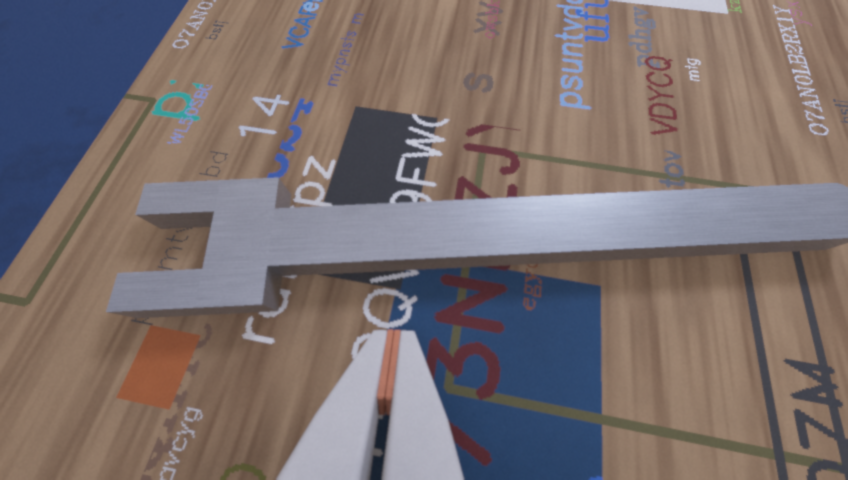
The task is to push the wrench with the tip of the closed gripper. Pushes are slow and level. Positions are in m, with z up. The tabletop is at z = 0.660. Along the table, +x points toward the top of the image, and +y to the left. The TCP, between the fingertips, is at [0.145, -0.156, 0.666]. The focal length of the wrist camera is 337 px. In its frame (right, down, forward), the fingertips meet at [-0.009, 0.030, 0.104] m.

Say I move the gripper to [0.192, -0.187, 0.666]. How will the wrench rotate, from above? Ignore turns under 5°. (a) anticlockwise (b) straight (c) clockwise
b

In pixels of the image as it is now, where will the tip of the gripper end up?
[485, 202]

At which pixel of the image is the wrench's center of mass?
[463, 234]

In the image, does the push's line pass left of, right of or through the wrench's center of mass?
Through it

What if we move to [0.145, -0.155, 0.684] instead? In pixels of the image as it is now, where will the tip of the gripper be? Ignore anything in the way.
[383, 329]
